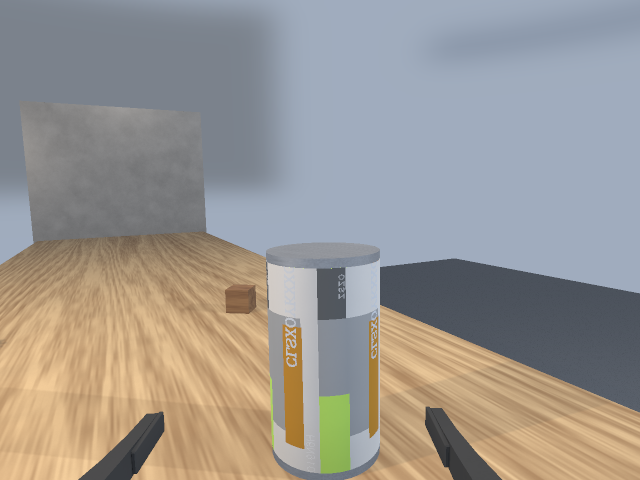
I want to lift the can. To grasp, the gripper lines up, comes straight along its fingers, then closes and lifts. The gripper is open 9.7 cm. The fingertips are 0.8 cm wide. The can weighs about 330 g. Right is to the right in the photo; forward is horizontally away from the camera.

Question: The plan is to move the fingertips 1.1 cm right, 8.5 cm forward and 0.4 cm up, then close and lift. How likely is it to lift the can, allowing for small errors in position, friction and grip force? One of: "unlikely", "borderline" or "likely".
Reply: likely

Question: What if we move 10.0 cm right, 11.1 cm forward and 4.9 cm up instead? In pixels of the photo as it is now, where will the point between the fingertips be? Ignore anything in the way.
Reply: (464, 244)

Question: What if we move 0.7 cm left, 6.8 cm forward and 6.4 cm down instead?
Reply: (292, 461)

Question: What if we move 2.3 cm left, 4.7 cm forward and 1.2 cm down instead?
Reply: (254, 391)

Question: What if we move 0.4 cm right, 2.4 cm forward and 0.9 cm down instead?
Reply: (307, 408)

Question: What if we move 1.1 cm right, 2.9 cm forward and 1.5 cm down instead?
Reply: (323, 414)

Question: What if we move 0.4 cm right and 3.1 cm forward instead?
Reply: (307, 380)

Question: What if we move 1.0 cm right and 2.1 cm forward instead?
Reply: (321, 390)
